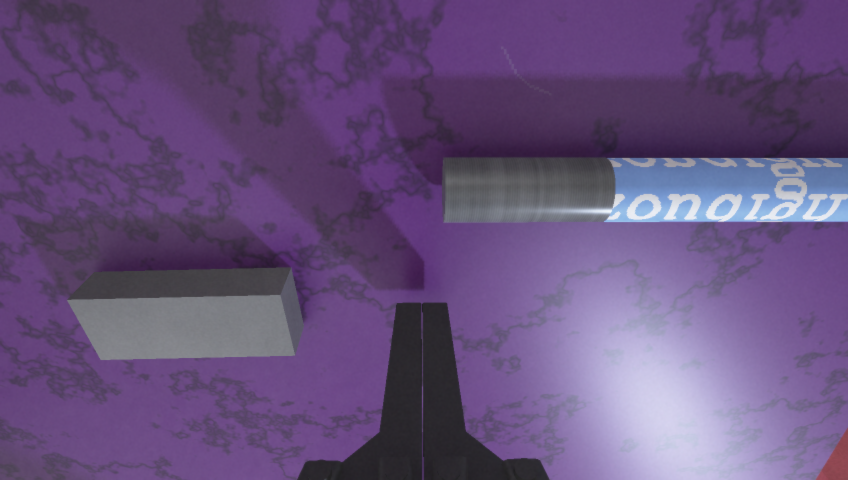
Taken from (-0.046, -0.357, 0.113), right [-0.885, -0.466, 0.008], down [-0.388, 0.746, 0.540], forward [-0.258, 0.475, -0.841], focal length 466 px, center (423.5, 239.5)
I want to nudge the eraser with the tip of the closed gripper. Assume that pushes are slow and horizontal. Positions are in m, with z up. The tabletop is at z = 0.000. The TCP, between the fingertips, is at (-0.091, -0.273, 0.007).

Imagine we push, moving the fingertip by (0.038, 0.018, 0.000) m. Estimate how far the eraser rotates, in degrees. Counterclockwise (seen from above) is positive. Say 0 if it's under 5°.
0

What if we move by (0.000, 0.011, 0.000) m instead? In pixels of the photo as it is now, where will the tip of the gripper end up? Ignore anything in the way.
(405, 339)
